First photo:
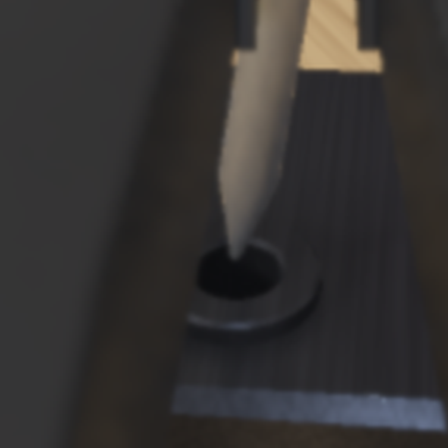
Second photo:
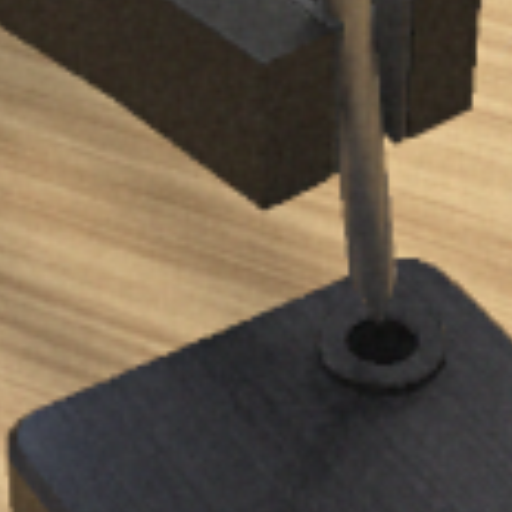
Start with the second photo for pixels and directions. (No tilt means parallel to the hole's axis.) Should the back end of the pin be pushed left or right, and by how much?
Right, 6°
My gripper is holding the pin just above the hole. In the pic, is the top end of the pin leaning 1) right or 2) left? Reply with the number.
2
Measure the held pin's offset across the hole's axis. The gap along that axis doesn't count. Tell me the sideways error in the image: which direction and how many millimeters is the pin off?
Left, 0.6 mm
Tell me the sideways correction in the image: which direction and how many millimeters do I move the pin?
Right, 0.6 mm
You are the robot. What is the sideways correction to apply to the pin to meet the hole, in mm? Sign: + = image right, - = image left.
+0.6 mm
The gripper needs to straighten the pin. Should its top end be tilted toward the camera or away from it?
away
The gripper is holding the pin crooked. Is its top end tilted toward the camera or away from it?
toward
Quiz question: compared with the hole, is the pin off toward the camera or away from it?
Away from it
